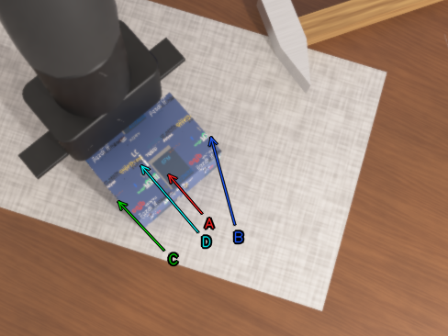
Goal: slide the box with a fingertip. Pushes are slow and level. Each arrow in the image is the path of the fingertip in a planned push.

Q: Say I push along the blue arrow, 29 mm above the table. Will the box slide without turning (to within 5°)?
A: No
